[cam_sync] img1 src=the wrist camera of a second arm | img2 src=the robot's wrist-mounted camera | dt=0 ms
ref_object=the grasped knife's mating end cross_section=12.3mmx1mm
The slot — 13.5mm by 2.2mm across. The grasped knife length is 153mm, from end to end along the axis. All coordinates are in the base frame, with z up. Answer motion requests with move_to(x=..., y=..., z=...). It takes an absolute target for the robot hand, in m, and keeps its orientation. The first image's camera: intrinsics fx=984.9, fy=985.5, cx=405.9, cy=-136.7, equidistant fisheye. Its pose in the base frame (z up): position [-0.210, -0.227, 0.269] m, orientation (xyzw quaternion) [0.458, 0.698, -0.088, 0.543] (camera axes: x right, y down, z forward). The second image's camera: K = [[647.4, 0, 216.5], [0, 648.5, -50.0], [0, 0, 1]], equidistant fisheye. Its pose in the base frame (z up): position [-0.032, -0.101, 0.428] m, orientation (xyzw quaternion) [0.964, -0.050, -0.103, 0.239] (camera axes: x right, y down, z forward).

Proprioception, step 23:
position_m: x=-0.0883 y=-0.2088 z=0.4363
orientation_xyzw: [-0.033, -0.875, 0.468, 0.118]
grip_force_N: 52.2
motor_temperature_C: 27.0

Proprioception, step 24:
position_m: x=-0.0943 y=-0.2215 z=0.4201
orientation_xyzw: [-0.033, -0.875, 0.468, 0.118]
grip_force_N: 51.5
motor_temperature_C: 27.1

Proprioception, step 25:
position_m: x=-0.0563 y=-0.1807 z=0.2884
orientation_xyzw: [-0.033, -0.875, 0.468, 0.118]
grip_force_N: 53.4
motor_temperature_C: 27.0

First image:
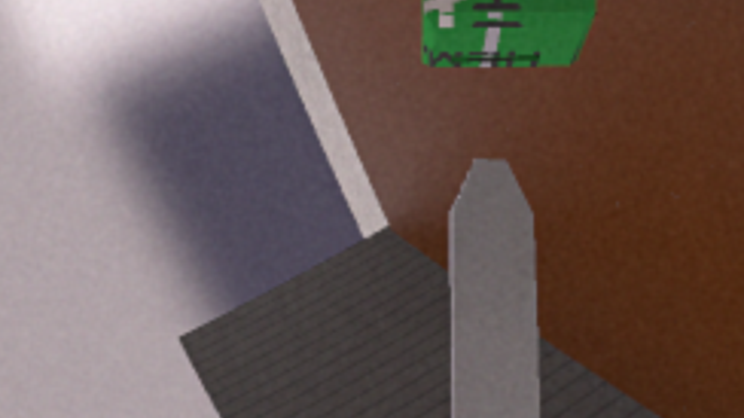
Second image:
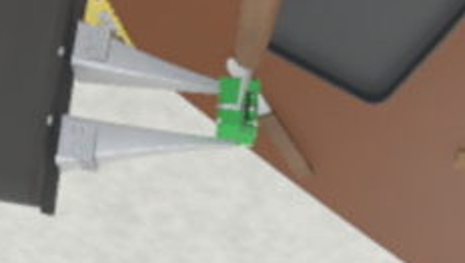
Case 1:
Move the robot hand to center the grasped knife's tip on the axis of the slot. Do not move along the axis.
move_to(x=-0.0532, y=-0.1805, z=0.2867)
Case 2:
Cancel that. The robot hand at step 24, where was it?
x=-0.0943 y=-0.2215 z=0.4201
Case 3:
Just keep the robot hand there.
move_to(x=-0.0563, y=-0.1807, z=0.2884)
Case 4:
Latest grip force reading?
53.4 N
